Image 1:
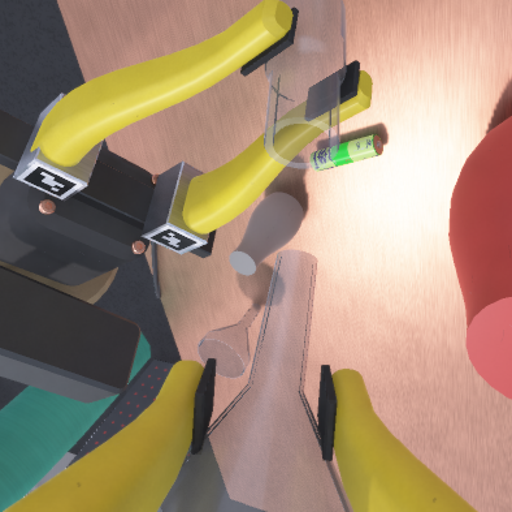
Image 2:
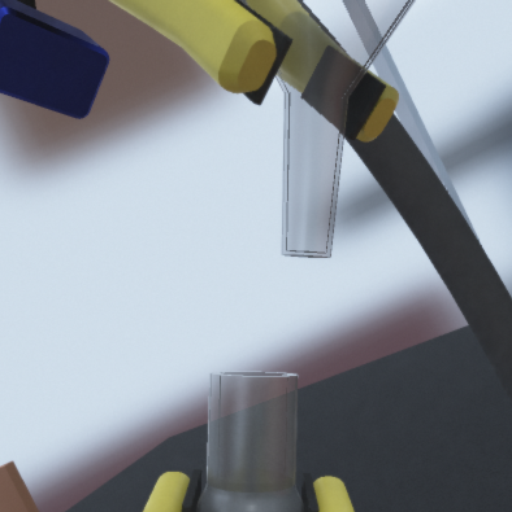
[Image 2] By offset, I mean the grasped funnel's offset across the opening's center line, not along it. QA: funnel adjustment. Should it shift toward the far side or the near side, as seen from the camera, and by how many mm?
Far side, 8.8 mm
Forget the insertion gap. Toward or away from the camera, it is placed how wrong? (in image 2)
Too much toward the camera
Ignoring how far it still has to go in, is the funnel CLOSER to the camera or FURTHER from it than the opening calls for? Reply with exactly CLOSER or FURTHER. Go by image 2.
CLOSER
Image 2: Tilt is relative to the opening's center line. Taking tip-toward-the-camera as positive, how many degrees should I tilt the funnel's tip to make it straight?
11 degrees
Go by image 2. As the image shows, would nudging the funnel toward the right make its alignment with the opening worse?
Yes
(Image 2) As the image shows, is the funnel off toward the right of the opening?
Yes
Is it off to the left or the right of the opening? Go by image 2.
right
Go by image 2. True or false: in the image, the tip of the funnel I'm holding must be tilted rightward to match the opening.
True
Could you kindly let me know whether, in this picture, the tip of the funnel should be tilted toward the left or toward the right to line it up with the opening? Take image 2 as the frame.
The tip should be tilted toward the right.
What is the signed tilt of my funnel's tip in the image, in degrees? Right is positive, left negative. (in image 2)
-2°
